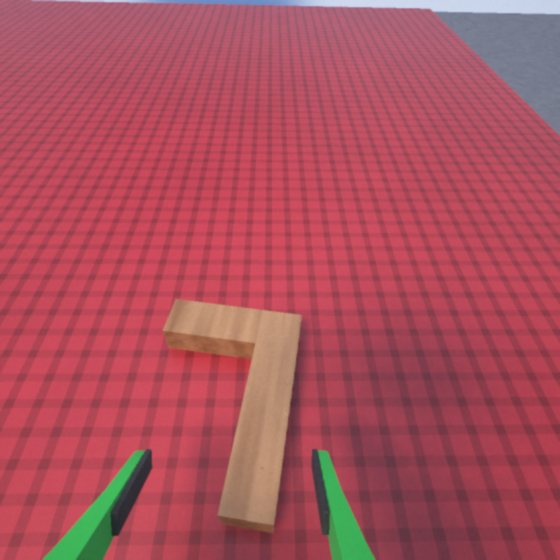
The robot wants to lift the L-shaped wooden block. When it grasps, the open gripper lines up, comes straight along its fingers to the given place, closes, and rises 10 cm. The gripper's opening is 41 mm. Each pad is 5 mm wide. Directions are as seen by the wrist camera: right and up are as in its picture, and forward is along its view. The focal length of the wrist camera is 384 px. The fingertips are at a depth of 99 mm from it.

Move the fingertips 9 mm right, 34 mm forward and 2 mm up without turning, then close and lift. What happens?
It's held firmly, and lifts cleanly.

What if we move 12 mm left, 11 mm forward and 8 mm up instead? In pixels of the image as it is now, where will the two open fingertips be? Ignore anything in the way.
(123, 413) and (266, 414)

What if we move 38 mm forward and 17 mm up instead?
(186, 362) and (302, 362)

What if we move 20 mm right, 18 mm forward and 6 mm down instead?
(236, 451) and (370, 451)

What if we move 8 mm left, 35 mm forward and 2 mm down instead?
(162, 417) and (280, 417)

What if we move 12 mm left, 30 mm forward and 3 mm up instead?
(147, 406) and (269, 407)

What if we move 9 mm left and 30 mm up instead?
(116, 340) and (276, 341)
